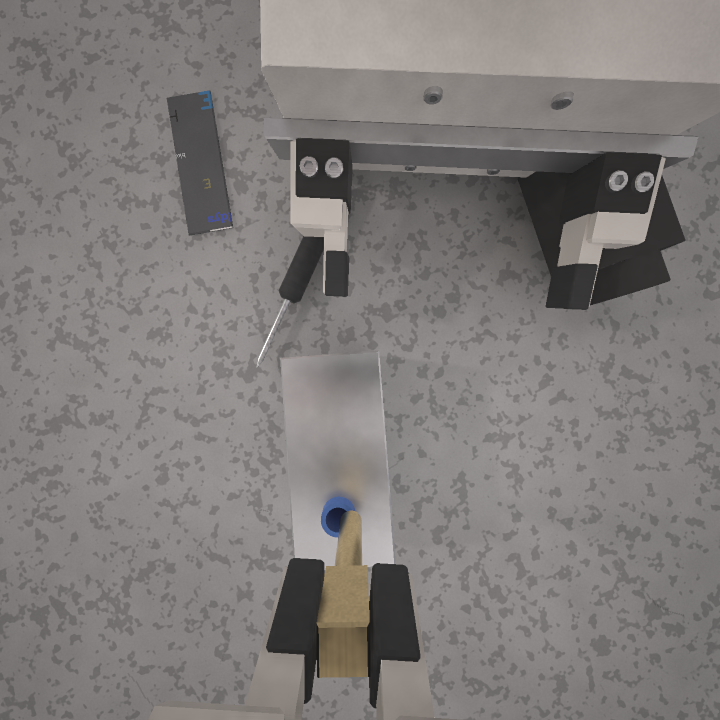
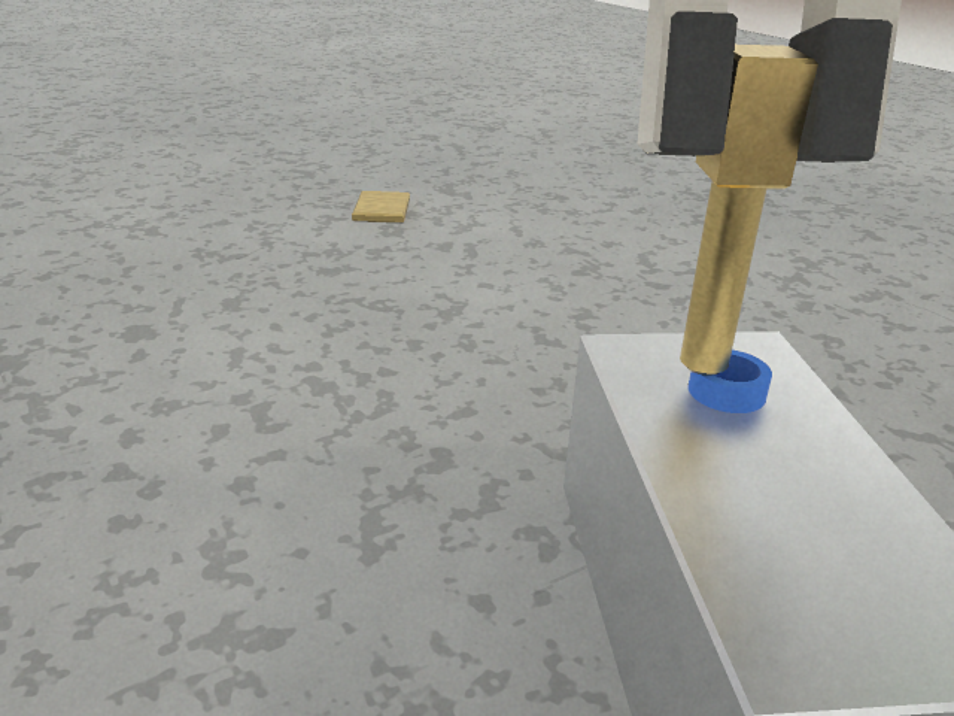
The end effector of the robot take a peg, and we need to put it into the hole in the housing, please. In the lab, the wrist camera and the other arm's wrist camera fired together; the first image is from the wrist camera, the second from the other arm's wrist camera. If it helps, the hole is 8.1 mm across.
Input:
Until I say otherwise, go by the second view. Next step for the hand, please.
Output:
Shift the peg 4.0 mm to the right and 1.6 mm further from the camera. Then push it straight in.
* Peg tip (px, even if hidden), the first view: (351, 520)
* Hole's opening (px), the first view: (337, 520)
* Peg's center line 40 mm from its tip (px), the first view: (344, 632)
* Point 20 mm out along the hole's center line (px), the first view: (331, 560)
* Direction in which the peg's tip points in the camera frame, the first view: [0.00, 0.03, 1.00]
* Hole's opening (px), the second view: (732, 367)
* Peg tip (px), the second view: (703, 366)
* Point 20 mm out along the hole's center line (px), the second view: (760, 239)
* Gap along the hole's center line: 0.2 mm
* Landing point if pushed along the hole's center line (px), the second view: (702, 367)
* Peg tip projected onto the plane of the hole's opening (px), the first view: (351, 519)
